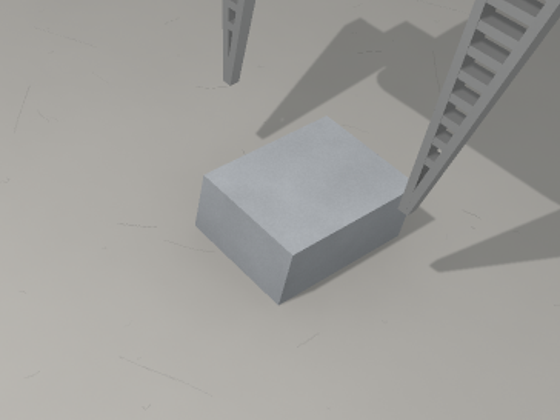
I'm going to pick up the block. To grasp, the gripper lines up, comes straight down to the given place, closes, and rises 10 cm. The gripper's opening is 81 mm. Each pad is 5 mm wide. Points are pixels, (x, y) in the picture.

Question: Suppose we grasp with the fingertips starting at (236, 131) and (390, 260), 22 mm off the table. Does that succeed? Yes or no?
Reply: Yes
